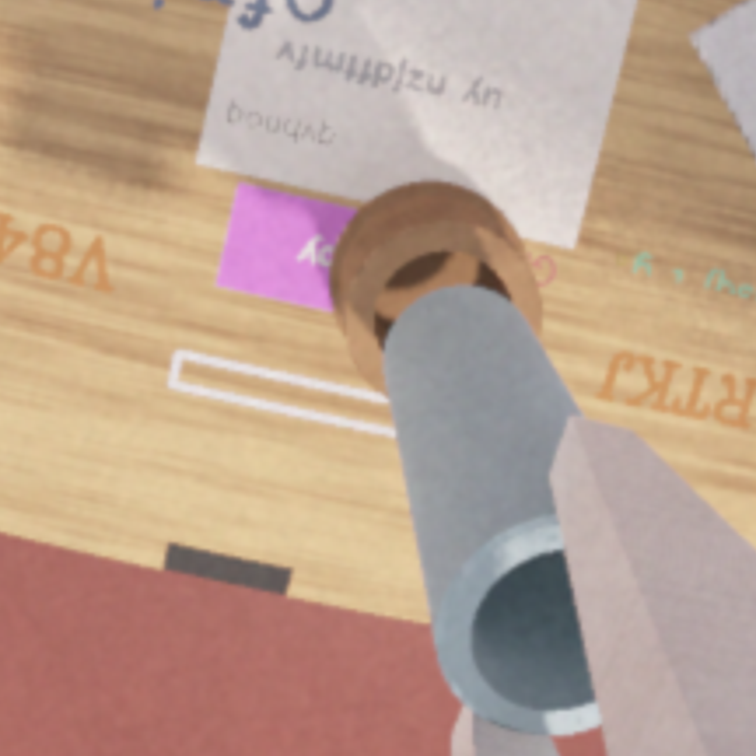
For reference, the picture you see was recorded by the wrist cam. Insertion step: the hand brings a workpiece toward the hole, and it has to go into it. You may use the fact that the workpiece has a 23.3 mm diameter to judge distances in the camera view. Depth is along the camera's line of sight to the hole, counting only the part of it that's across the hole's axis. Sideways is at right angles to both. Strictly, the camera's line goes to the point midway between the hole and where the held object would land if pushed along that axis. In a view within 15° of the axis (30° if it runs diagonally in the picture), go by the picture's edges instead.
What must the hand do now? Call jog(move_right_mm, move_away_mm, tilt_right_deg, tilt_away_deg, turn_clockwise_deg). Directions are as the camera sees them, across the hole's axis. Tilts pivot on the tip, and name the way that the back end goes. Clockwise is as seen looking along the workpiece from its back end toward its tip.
jog(0.0, 0.1, 0, 0, 0)
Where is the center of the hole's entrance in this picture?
[444, 320]
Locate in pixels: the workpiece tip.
[460, 361]
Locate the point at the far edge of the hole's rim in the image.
[468, 382]
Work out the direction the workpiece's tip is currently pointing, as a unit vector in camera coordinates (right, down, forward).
[0.00, -0.18, 0.98]
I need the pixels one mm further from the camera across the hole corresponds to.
5.7
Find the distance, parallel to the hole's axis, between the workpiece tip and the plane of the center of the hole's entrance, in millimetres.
23.9 mm
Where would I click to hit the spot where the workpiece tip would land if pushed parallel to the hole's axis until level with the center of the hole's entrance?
[444, 319]
